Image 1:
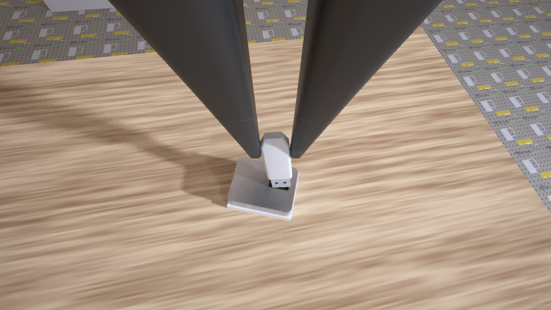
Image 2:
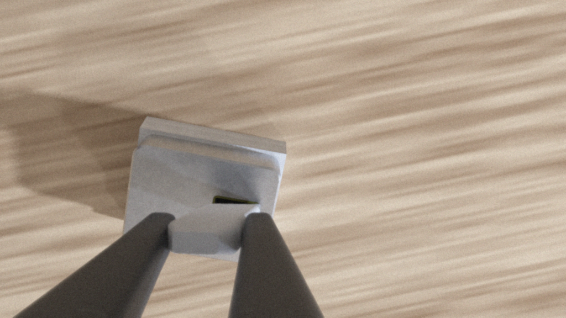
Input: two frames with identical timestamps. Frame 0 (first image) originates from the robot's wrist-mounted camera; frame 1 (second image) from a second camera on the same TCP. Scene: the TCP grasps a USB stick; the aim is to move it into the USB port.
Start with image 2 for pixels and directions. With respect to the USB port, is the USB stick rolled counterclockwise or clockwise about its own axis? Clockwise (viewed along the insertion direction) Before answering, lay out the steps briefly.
Across its tip, its midline runs from (240, 219) to (240, 203)
Matched to the USB port, that would run from (238, 218) to (241, 203)
So it's rolled about 11° counterclockwise
Final answer: Counterclockwise
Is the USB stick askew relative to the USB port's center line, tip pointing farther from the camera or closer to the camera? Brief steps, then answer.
Tip at (240, 211)
30 mm back along its center line: (216, 227)
If it were straight, that would be at (234, 258)
The difference has a component of 26.6 px closer to the camera
At about 3.88 px/mm, that's 26.6 / 3.88 = 6.9 mm
Its tail end leans asin(6.9 / 30) = 13° that way, so its tip points farther from the camera
Final answer: Farther
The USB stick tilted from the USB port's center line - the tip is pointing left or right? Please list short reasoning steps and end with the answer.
Tip at (240, 211)
30 mm back along its center line: (216, 227)
If it were straight, that would be at (234, 258)
The difference has a component of 21.8 px left
At about 4.27 px/mm, that's 21.8 / 4.27 = 5.1 mm
Its tail end leans asin(5.1 / 30) = 10° that way, so its tip points right
Final answer: Right
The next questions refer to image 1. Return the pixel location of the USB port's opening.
(279, 184)
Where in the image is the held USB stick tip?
(281, 184)
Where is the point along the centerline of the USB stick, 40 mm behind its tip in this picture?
(275, 146)
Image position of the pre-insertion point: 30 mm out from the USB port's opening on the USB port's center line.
(281, 169)
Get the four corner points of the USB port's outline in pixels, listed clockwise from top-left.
(270, 179), (289, 182), (287, 190), (269, 186)
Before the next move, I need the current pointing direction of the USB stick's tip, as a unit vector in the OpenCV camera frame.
[0.10, 0.60, 0.80]
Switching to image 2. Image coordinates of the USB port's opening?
(235, 208)
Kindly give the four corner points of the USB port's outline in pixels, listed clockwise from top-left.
(215, 197), (258, 204), (254, 220), (212, 212)
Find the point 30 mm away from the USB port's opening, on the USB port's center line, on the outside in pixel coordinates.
(229, 255)
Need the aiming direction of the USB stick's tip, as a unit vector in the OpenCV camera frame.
[0.10, -0.03, 0.99]
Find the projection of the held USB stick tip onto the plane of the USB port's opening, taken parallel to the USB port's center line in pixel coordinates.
(240, 209)
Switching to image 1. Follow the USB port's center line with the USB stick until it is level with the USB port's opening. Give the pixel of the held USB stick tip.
(281, 184)
